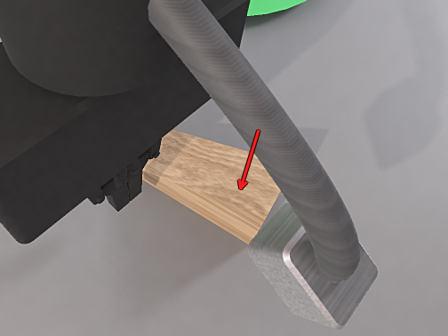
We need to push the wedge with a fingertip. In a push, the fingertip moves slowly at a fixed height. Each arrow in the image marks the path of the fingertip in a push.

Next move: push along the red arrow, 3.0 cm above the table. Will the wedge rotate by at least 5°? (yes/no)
yes
